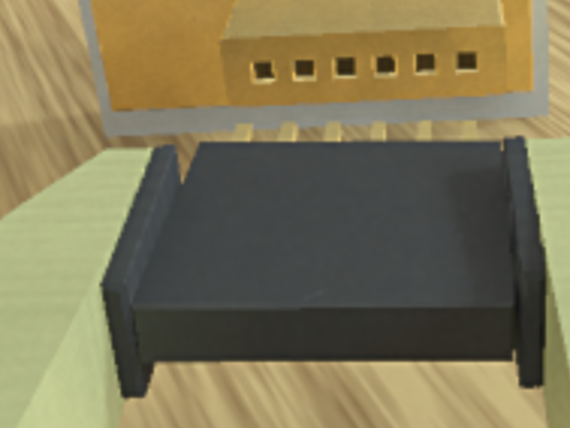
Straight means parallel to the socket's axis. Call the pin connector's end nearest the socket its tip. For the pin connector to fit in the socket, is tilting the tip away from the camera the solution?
No
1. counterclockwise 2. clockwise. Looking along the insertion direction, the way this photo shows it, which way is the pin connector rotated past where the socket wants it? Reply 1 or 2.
2
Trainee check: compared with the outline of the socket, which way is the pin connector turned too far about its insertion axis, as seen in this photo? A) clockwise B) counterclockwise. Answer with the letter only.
A
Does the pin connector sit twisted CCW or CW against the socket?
It sits twisted 2° CW.
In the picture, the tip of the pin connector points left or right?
right
